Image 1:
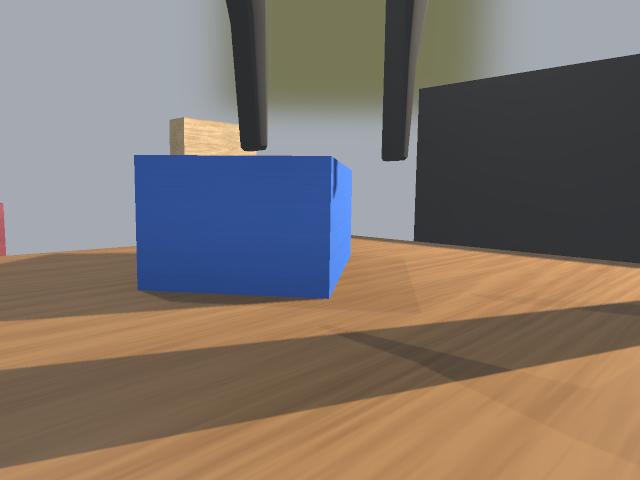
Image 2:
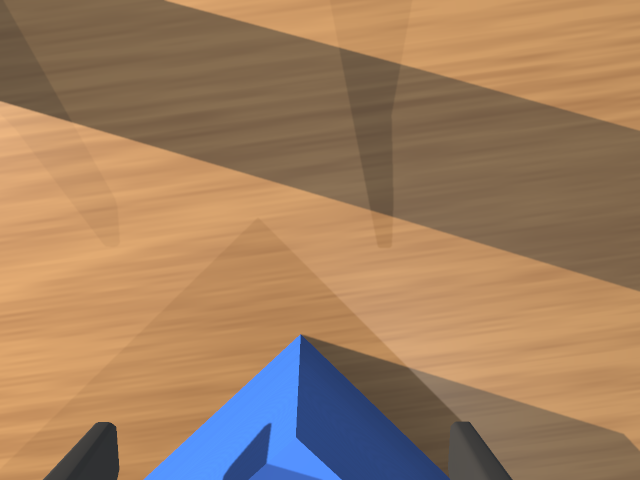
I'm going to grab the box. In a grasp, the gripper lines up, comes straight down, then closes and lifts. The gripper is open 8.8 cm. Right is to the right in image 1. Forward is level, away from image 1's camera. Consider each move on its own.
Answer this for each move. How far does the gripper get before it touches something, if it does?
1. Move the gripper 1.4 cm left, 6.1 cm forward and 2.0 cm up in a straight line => All the way
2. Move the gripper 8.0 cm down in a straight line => About 7.5 cm
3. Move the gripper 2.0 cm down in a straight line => All the way
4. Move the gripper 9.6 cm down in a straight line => About 7.5 cm
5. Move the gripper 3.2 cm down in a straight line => All the way
